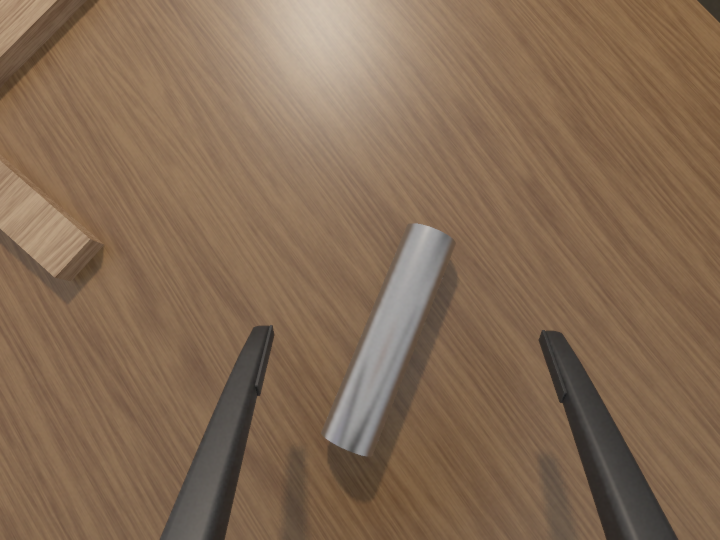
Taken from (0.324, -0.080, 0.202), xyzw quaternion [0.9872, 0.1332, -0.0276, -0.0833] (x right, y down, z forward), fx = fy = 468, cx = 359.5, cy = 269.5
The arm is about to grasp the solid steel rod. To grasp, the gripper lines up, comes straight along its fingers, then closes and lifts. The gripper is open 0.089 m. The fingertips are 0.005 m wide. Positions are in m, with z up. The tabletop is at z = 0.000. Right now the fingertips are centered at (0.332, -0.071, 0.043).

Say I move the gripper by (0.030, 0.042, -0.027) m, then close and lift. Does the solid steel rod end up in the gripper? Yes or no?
No
